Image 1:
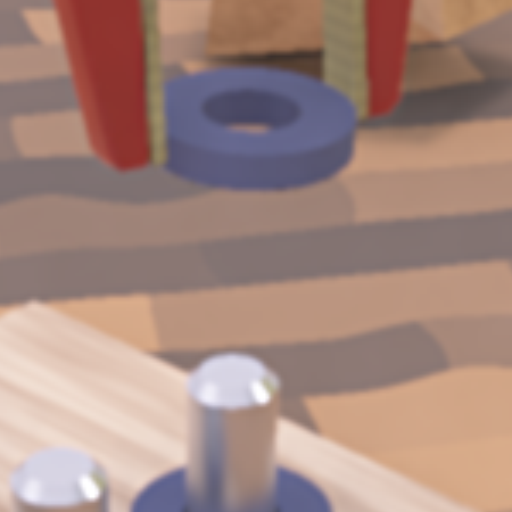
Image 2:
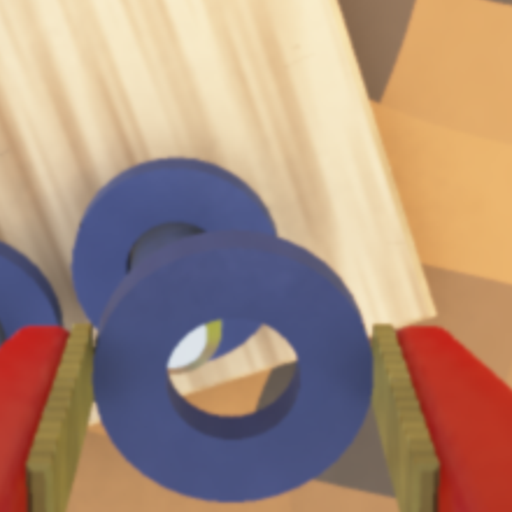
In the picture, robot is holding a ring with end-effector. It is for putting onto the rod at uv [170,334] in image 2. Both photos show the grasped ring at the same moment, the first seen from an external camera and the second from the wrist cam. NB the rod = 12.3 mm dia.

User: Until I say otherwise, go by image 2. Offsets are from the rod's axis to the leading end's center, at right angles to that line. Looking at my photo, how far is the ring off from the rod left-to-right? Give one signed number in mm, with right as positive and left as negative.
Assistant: +6.9 mm

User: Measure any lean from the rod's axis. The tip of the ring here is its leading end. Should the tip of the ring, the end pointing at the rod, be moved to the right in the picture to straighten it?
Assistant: Yes

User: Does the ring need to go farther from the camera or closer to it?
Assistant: Farther from the camera, by 9.5 mm.

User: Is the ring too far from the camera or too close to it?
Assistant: Too close to the camera, by 9.5 mm.

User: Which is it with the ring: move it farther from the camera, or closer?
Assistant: Move it farther from the camera, 9.5 mm.
